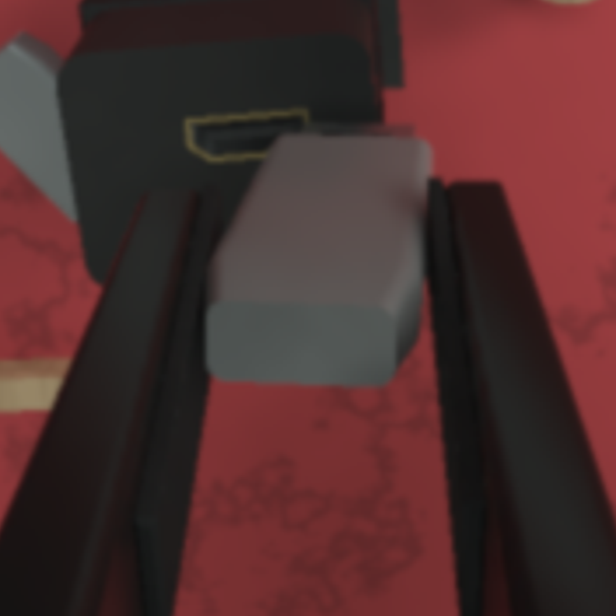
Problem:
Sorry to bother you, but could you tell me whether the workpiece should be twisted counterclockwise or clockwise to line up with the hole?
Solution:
Counterclockwise

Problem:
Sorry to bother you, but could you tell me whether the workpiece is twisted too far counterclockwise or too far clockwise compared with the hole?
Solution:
Clockwise

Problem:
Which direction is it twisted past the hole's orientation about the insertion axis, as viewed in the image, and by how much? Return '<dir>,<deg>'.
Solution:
clockwise,4

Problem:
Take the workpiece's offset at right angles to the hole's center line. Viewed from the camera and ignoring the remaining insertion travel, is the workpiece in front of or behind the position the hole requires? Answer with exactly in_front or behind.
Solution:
in_front

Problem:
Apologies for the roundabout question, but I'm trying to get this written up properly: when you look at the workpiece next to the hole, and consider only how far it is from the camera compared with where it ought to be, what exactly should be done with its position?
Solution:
Move it farther from the camera

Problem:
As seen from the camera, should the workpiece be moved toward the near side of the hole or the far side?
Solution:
far

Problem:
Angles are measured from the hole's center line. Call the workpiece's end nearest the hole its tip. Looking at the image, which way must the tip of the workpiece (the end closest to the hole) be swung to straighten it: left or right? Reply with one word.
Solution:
left

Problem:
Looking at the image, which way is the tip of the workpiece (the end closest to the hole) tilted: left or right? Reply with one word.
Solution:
right

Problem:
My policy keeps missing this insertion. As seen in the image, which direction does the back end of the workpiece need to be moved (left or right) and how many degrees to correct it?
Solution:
Right, 7 degrees

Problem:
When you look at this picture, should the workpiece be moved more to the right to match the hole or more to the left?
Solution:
left

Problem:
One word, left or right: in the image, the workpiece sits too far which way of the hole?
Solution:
right

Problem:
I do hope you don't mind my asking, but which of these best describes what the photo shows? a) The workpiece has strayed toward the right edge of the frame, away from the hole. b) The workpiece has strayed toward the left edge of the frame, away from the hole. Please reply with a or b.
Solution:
a

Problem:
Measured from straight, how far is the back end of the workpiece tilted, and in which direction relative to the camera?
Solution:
9°, toward the camera

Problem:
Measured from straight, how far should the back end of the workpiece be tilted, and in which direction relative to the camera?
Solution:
9°, away from the camera
